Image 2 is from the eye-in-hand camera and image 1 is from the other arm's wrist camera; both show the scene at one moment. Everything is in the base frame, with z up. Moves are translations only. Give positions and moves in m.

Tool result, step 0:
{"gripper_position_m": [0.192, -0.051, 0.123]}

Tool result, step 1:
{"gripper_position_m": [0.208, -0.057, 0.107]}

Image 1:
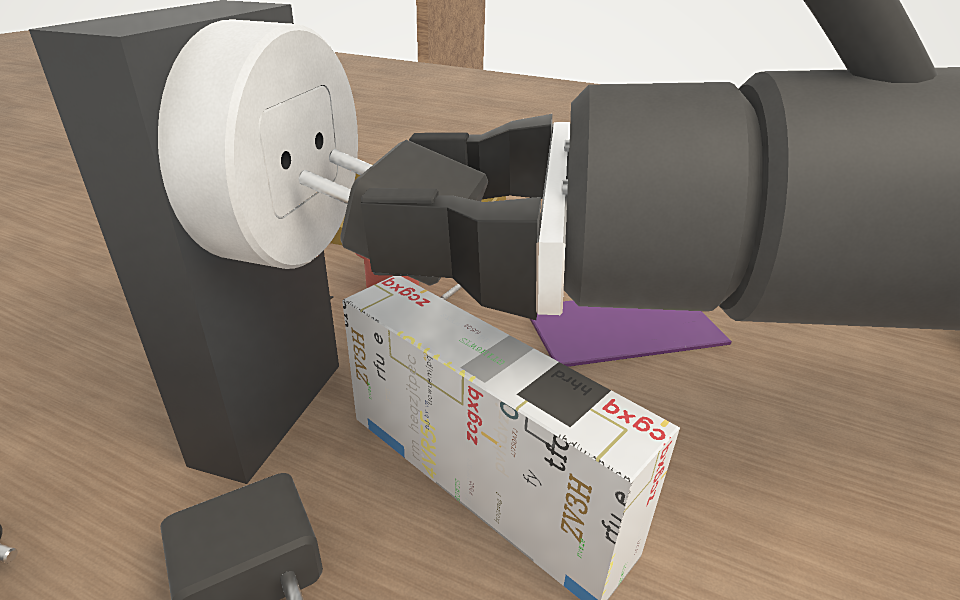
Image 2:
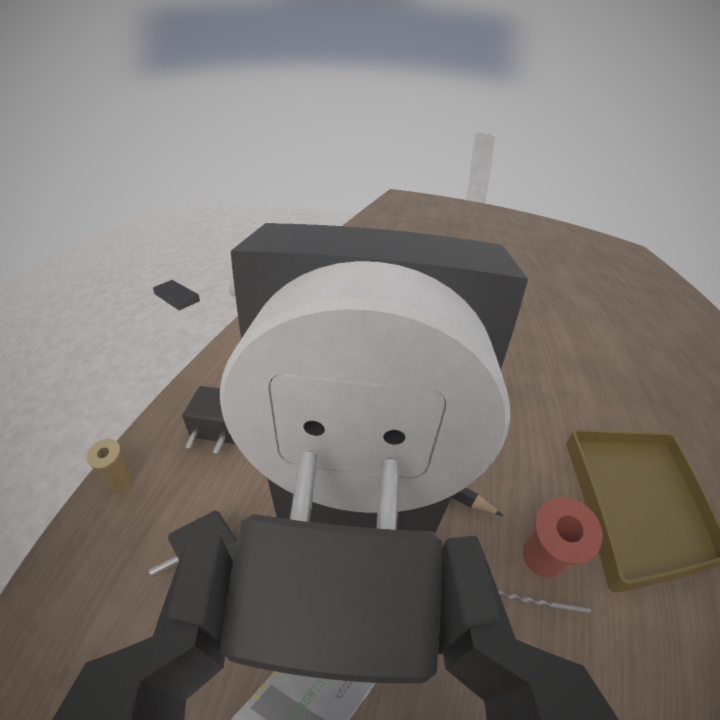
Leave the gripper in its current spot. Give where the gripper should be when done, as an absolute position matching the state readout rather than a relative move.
[0.208, -0.057, 0.107]
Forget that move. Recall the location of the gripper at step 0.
[0.192, -0.051, 0.123]
